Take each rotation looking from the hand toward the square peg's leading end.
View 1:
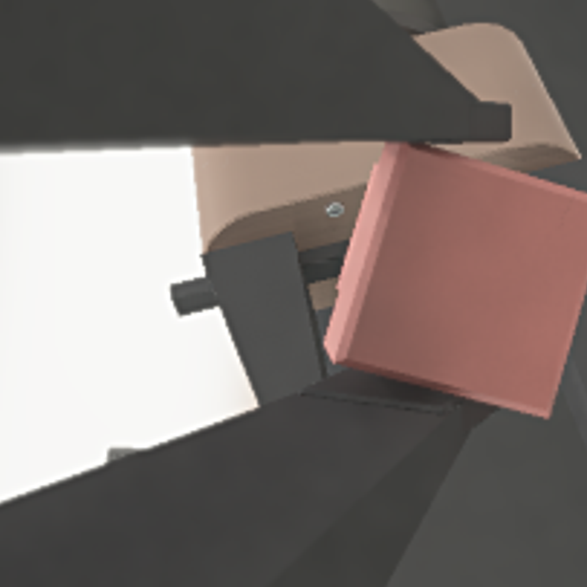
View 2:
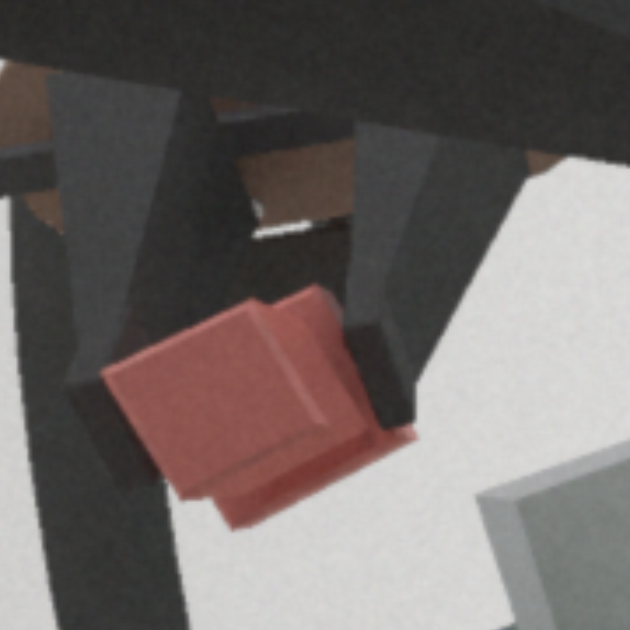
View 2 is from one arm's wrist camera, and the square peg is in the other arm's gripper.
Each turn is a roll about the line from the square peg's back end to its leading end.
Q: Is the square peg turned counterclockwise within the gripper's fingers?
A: No
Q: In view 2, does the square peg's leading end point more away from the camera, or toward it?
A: Toward
